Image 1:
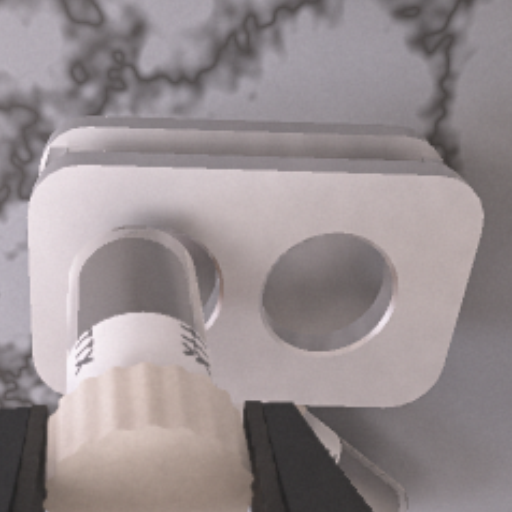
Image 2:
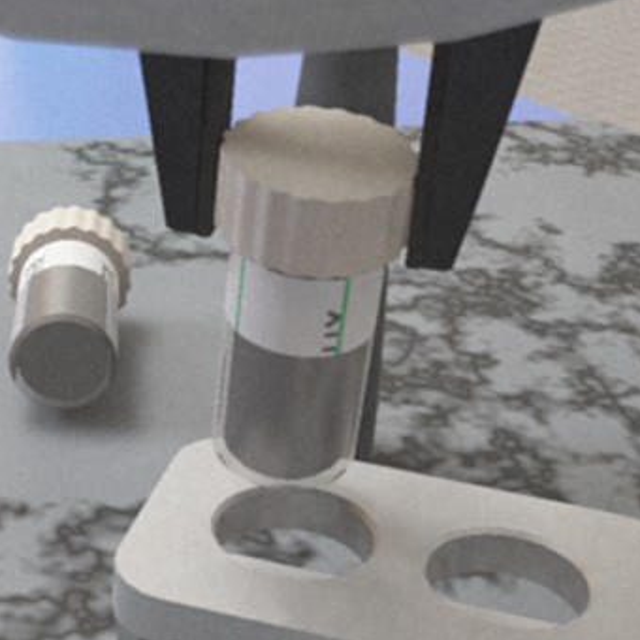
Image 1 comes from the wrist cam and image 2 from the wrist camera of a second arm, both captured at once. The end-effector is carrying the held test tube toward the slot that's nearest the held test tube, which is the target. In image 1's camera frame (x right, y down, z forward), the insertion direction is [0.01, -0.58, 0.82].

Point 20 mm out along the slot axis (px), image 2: (309, 397)
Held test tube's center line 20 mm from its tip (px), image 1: (138, 360)
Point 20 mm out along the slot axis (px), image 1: (157, 353)
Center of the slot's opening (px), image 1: (155, 292)
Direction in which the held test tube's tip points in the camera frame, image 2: [-0.09, 0.84, 0.54]
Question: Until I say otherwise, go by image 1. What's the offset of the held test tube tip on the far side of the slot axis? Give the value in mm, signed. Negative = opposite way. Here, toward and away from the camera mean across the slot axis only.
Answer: -6.5
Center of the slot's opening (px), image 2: (295, 529)
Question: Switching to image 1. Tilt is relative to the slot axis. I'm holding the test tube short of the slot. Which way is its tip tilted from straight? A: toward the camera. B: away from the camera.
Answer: A
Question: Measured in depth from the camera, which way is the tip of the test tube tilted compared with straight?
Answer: Toward the camera
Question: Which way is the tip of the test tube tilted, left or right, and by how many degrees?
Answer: Left, 2.3 degrees
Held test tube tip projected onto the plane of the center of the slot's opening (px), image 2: (277, 500)
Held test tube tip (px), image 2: (282, 448)
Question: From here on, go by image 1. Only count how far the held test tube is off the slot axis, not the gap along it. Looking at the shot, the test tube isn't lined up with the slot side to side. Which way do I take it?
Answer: Right
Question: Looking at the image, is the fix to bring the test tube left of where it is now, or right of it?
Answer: The fix is to bring it right.
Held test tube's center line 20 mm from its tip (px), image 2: (298, 327)
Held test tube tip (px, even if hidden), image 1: (132, 278)
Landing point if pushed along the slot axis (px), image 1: (132, 256)
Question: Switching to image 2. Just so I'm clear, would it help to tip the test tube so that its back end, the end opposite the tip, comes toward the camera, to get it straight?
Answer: No
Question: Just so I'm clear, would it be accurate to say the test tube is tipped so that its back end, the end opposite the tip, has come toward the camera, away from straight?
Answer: Yes
